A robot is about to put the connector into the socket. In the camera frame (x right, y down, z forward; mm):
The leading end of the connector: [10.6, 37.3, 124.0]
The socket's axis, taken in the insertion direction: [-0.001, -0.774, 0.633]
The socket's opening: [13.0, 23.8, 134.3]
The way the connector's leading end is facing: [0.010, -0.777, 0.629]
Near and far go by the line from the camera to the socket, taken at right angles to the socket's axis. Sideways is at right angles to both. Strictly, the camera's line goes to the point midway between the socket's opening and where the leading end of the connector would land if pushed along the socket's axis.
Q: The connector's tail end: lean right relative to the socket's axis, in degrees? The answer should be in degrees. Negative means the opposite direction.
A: -1

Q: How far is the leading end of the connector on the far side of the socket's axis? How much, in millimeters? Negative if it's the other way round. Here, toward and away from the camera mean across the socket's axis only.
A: +0.3

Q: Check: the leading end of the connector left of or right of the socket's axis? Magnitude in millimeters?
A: 2.5 mm left

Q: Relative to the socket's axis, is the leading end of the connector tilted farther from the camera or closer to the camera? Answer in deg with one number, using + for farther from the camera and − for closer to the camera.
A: 0
